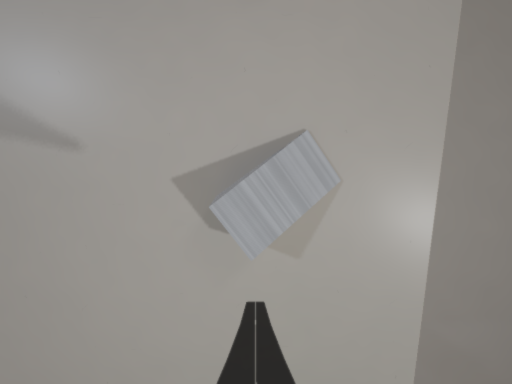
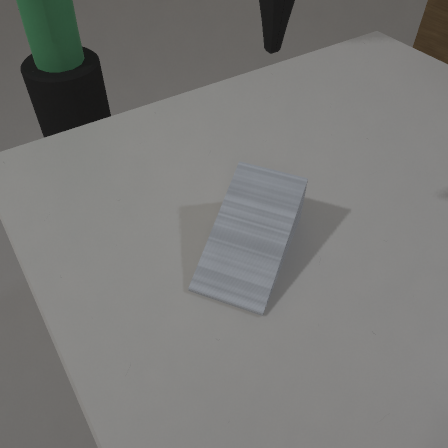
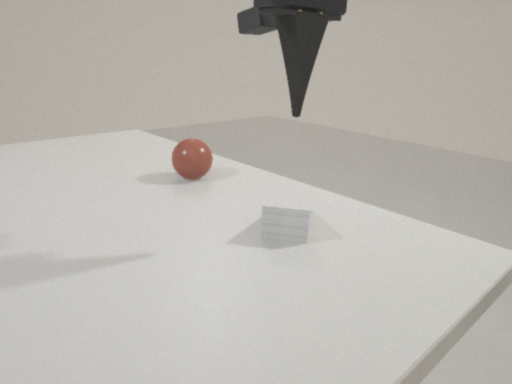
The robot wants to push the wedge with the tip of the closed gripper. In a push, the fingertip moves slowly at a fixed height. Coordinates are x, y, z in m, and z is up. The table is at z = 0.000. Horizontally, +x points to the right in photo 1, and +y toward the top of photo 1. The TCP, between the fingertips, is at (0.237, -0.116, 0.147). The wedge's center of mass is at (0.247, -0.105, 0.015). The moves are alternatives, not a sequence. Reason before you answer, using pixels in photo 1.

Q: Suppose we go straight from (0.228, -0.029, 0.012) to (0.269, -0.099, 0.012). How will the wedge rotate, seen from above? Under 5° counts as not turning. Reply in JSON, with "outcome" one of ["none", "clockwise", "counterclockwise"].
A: Center of mass: (265, 200)
Path: (244, 112) to (289, 193)
Looking along the push, its line passes 0.021 m left of the center of mass.
Pushing on the left turns it clockwise.
Answer: {"outcome": "clockwise"}

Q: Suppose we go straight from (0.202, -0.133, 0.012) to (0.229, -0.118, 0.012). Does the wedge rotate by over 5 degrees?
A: Center of mass: (265, 200)
Path: (216, 230) to (245, 214)
Looking along the push, its line passes 0.003 m right of the center of mass.
That leaves almost no lever to turn it.
Answer: No

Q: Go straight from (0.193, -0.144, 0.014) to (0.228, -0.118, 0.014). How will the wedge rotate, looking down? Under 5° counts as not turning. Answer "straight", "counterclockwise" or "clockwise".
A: Center of mass: (265, 200)
Path: (206, 241) to (244, 215)
The line of the push goes through the center of mass.
That leaves almost no lever to turn it.
Answer: straight
